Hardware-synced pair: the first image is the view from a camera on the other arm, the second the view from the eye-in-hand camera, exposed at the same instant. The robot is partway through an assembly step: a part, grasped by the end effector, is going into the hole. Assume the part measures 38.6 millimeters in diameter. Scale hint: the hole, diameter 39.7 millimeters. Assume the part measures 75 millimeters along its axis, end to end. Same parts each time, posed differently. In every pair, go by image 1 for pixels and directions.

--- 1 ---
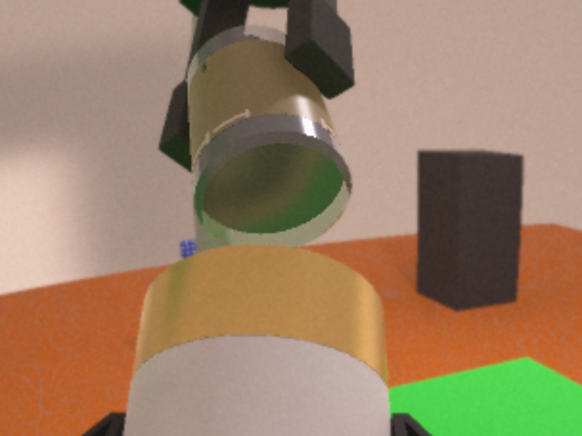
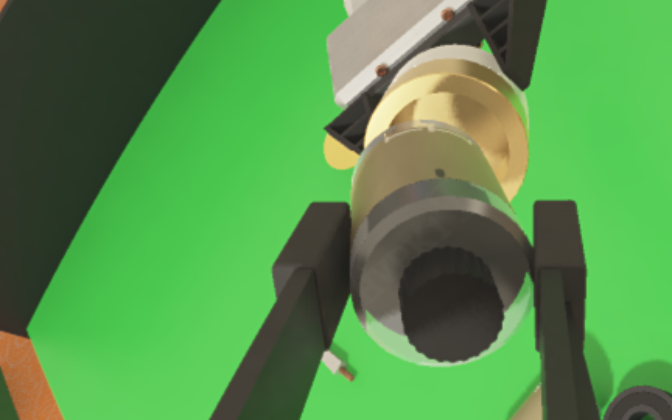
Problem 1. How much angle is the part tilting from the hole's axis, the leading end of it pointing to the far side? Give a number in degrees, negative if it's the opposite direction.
-6.3
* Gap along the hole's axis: 31.4 mm

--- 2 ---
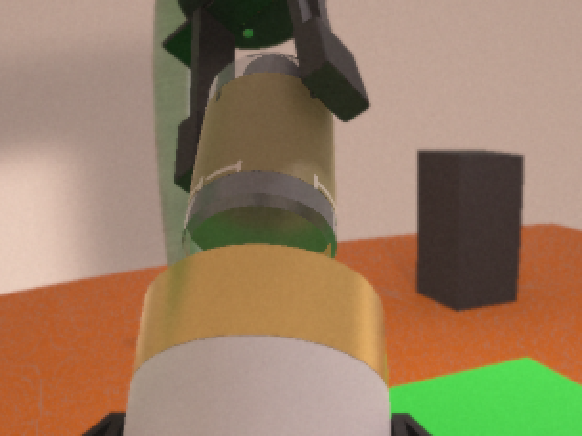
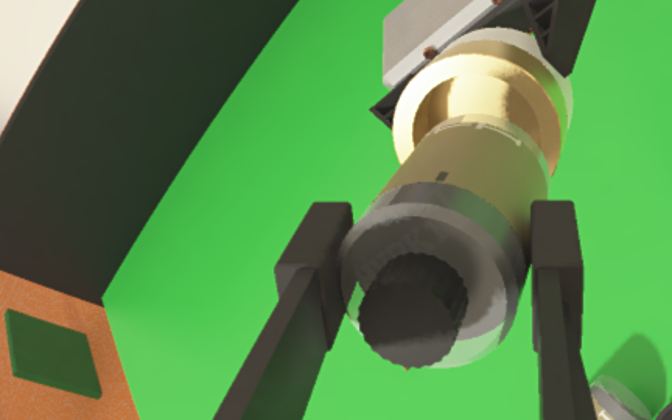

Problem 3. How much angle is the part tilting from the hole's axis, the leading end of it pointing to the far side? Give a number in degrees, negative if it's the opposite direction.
0.0
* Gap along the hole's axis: 24.0 mm

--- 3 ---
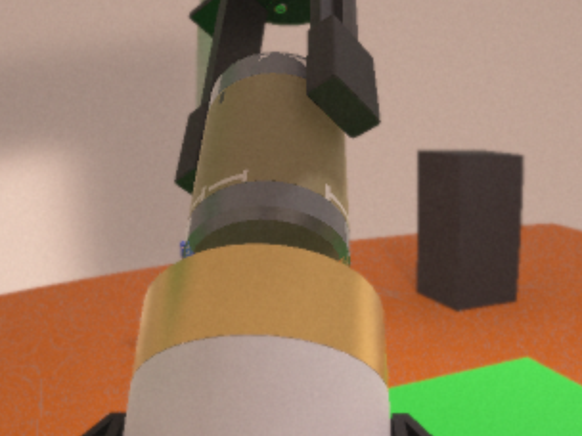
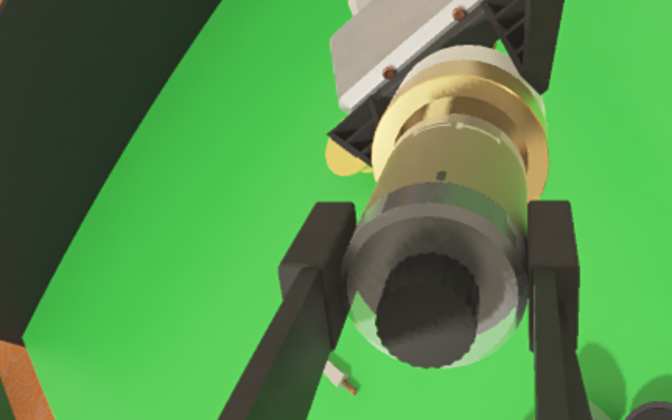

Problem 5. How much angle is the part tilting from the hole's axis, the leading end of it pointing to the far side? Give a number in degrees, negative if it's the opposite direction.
0.0
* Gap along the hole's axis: 13.6 mm

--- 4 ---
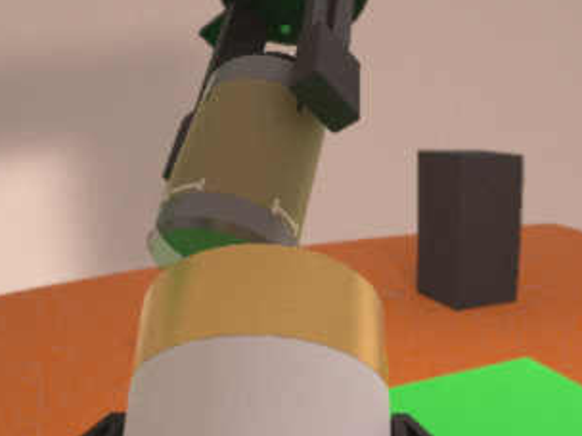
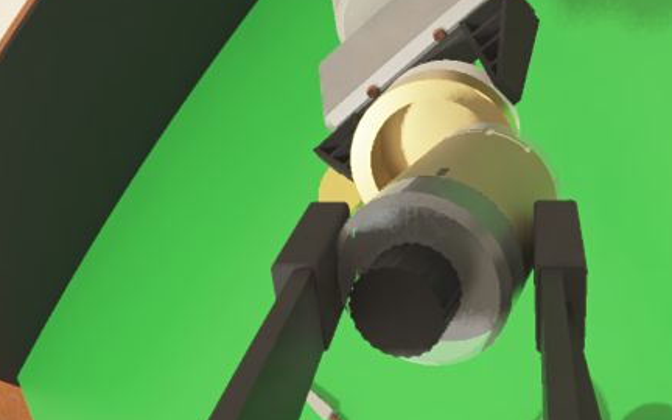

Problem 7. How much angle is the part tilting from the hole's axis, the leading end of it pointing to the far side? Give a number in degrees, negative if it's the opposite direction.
+8.2
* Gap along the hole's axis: 24.4 mm

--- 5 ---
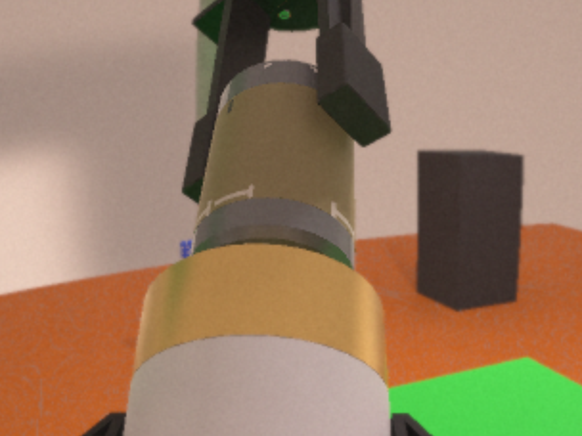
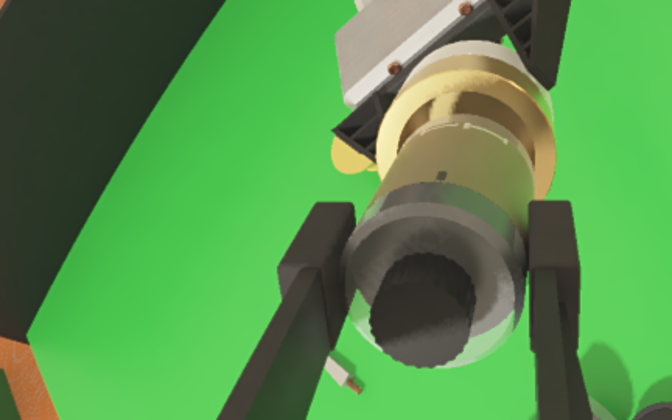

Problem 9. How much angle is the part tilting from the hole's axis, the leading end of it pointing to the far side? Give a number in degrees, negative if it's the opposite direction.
+1.6
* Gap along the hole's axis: 10.8 mm

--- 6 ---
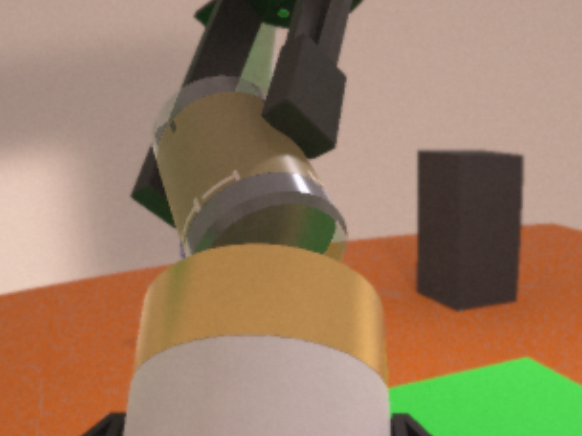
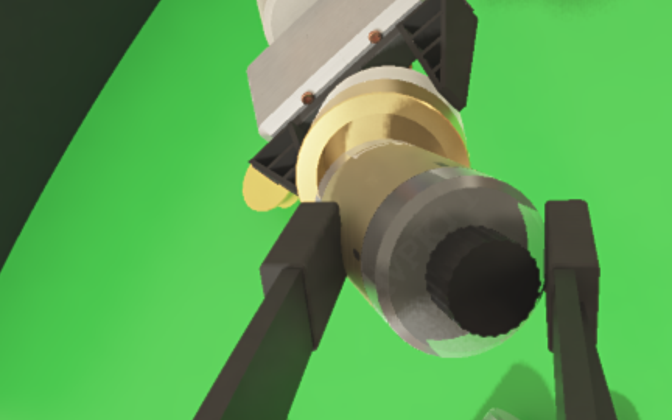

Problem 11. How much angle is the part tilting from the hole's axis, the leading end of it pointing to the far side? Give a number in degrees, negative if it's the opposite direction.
-8.9
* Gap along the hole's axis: 17.2 mm
